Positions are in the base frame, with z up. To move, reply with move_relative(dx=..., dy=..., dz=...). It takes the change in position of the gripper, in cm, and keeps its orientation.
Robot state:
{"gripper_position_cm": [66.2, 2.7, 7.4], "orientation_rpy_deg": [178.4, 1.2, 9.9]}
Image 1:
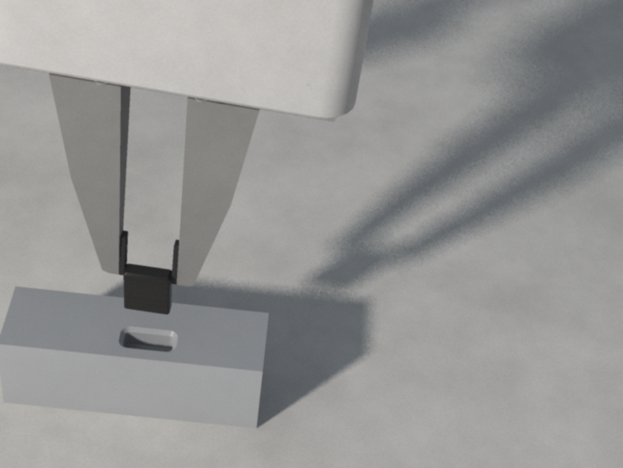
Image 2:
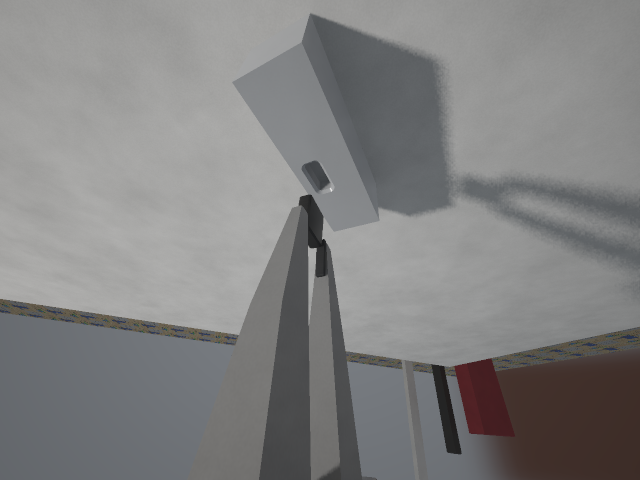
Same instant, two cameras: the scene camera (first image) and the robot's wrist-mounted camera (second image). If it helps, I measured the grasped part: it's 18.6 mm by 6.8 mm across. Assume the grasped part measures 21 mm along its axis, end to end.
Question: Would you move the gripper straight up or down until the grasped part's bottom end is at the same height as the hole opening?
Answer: move_relative(dx=0.0, dy=0.0, dz=-2.1)
